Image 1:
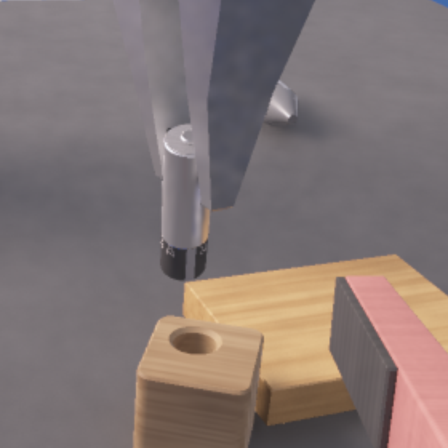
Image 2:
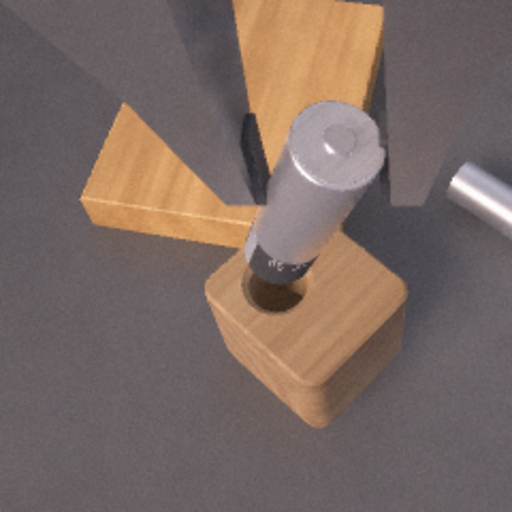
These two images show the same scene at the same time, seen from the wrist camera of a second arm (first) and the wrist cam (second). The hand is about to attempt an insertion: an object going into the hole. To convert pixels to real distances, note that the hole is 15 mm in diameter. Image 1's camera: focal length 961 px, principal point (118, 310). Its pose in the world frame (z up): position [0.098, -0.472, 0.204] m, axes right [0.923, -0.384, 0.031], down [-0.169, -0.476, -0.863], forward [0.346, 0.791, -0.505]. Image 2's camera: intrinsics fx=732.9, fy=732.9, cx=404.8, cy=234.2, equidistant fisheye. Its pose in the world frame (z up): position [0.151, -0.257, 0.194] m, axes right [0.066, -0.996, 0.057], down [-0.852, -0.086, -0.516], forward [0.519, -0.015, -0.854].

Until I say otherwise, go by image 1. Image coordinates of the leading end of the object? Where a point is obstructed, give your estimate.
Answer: (182, 265)

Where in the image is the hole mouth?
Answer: (195, 340)

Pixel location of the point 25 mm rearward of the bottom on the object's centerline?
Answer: (186, 206)

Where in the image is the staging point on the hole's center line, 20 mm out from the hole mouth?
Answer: (199, 288)

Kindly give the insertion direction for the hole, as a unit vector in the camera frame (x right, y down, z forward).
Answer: [-0.03, 0.86, 0.50]

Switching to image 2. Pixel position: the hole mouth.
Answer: (277, 282)

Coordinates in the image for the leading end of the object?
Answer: (278, 251)

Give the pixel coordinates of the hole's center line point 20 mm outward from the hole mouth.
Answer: (269, 241)

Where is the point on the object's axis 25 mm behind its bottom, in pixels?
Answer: (303, 206)

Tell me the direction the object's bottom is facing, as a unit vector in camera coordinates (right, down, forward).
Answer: [-0.32, 0.33, 0.89]

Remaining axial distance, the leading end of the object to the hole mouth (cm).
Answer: 3.27 cm

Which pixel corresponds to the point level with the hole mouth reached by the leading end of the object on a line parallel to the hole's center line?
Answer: (291, 318)

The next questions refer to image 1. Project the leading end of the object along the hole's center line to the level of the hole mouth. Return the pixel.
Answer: (176, 352)

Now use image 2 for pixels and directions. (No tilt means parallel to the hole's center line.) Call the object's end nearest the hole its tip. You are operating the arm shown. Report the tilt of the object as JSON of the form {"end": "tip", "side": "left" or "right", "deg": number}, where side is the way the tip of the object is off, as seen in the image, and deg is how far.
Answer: {"end": "tip", "side": "left", "deg": 12}

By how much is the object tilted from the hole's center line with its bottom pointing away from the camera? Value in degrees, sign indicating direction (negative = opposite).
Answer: 14

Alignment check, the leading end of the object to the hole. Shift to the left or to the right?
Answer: left

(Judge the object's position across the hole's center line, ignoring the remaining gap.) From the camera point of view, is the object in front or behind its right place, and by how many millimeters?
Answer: In front, 10.5 mm

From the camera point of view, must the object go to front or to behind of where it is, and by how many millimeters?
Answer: To behind, 10.5 mm

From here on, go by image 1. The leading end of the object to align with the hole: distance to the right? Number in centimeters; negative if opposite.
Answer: 0.59

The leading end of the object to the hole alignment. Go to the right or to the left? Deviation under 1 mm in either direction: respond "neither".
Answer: right

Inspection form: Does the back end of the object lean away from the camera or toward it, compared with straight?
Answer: The back end leans 19° toward the camera.

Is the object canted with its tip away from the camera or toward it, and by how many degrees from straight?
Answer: Tip away from the camera, 19°
